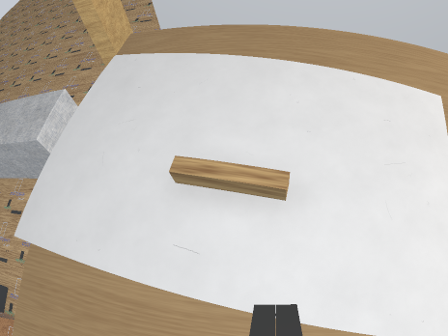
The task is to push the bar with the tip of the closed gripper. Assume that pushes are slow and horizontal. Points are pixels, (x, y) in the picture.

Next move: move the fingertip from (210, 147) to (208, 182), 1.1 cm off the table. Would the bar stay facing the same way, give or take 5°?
No.
